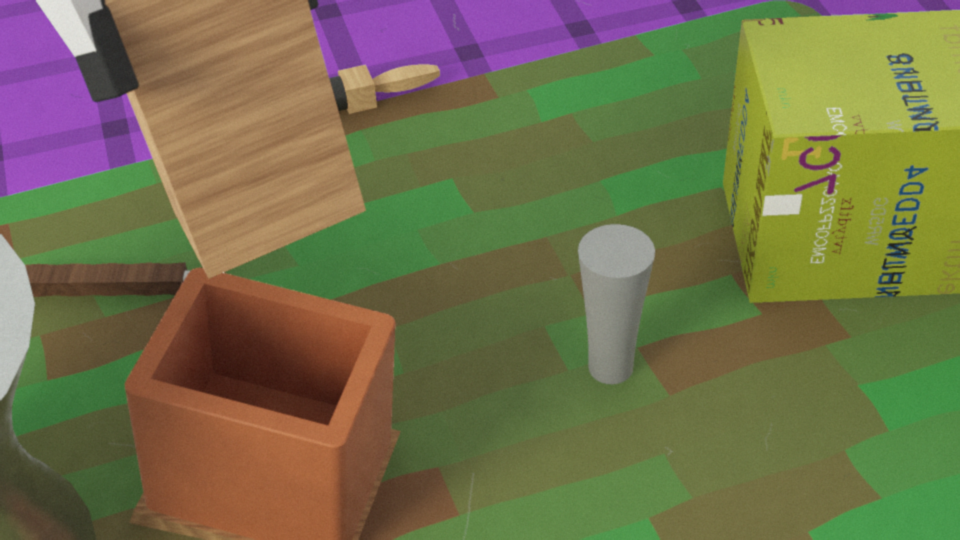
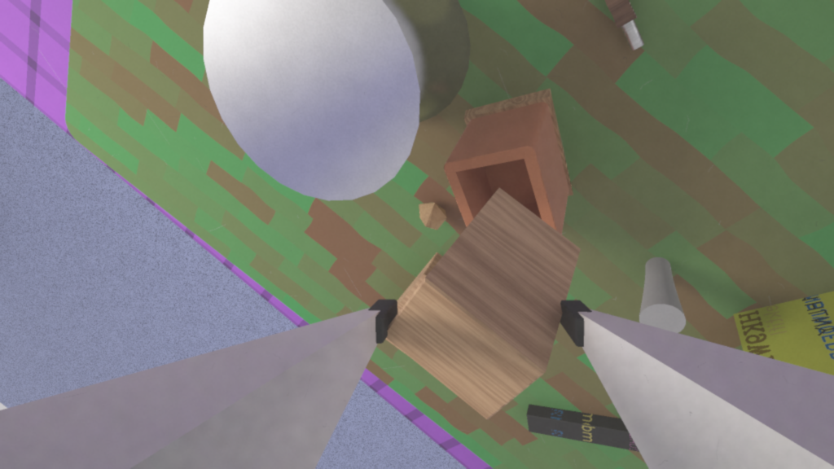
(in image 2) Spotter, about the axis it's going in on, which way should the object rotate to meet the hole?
Clockwise
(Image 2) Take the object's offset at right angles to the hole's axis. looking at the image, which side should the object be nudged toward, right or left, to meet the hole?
left
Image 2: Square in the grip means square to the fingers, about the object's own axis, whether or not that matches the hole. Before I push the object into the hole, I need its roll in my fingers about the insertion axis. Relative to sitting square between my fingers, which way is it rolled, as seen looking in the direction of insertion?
Clockwise
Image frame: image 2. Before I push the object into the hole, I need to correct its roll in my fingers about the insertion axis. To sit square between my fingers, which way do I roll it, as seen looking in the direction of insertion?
Counterclockwise
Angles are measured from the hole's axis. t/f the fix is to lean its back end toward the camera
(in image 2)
false
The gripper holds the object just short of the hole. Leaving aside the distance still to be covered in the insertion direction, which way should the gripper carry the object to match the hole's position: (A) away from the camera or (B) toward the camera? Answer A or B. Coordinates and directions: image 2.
A
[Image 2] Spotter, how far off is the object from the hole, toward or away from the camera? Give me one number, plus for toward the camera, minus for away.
+9.2 mm
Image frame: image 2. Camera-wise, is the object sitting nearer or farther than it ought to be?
nearer
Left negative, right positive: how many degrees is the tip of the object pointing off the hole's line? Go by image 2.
7°
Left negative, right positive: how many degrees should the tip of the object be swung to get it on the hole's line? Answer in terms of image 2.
-7°
